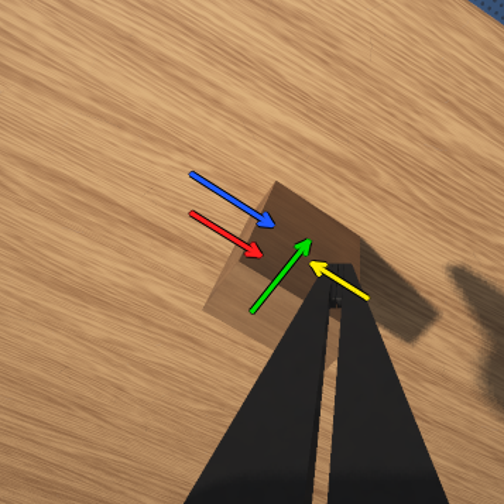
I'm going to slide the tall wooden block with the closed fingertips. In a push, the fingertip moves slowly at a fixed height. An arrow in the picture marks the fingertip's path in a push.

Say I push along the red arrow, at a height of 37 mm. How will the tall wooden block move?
It slides, and turns counterclockwise by about 10° (seen from above).
